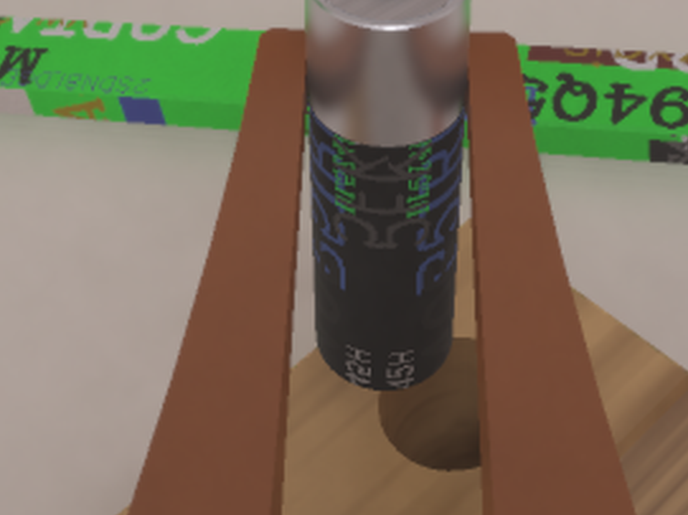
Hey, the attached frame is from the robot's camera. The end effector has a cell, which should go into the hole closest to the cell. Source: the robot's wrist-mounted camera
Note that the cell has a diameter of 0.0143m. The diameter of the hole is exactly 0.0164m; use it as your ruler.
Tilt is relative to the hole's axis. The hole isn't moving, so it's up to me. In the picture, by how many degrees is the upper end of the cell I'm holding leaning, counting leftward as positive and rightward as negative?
-8.1°

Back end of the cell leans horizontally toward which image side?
Right

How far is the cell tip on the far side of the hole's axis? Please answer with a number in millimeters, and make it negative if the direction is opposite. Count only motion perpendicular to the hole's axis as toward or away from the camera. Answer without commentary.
2.8

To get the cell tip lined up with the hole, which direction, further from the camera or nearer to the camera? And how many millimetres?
nearer, 2.8 mm
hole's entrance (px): [453, 401]
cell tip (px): [384, 333]
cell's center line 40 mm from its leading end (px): [387, 55]
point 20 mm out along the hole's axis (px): [432, 284]
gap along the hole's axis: 10.1 mm
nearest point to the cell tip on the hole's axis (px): [443, 344]
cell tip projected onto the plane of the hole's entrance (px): [396, 390]
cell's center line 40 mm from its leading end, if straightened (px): [322, 60]
